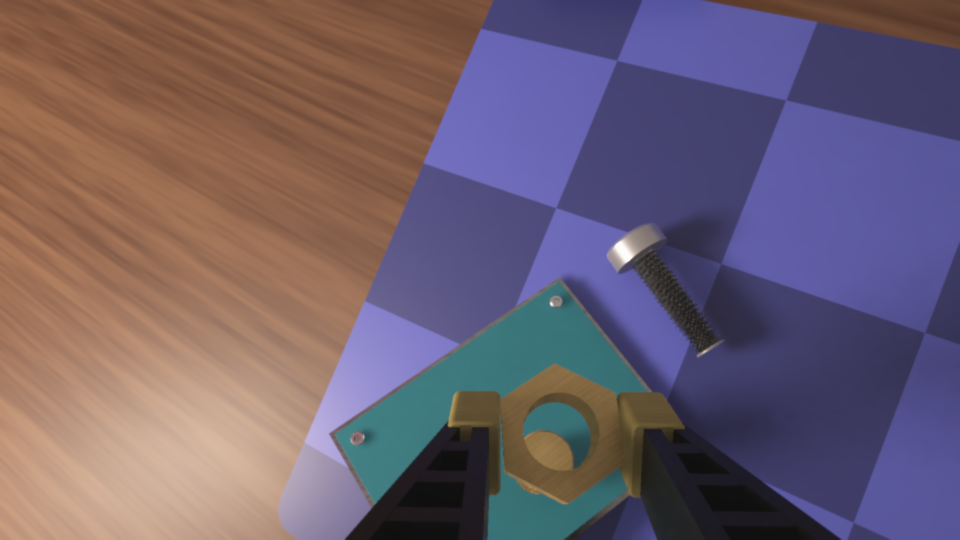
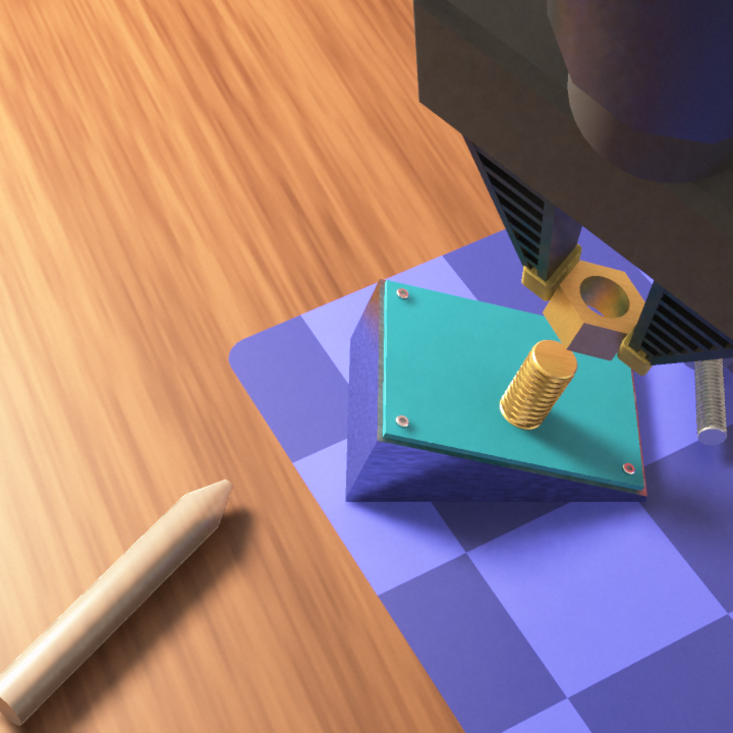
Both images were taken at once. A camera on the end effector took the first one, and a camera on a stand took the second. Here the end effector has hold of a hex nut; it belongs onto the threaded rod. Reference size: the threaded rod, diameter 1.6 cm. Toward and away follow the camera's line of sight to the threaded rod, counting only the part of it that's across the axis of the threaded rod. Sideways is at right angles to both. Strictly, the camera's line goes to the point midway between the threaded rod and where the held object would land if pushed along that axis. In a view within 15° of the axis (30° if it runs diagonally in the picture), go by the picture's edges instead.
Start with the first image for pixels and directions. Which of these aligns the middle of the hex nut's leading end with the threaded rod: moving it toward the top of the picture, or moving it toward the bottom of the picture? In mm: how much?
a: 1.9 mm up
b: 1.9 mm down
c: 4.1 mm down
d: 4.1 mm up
c
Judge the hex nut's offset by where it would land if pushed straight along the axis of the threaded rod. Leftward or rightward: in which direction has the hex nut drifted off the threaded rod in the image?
Rightward
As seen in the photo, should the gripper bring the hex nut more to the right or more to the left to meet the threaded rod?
It should bring it more to the left.
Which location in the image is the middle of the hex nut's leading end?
[555, 437]
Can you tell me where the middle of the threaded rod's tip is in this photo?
[544, 460]
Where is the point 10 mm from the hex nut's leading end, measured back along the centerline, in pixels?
[559, 432]
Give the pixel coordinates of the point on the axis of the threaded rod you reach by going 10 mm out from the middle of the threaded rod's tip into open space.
[547, 457]
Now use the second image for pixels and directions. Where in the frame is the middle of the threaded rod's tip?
[555, 358]
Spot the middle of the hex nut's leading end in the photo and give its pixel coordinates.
[586, 324]
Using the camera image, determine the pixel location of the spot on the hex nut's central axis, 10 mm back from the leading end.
[599, 304]
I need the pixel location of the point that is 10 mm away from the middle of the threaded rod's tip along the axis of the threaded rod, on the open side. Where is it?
[568, 338]
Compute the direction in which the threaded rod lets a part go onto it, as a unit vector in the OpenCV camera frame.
[-0.31, 0.60, 0.74]
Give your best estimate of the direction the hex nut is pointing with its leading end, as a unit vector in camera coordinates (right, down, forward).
[-0.31, 0.60, 0.74]
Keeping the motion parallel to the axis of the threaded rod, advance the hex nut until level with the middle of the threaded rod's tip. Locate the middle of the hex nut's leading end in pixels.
[566, 355]
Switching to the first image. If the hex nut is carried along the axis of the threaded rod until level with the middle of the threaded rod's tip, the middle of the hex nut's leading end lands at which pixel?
[550, 443]
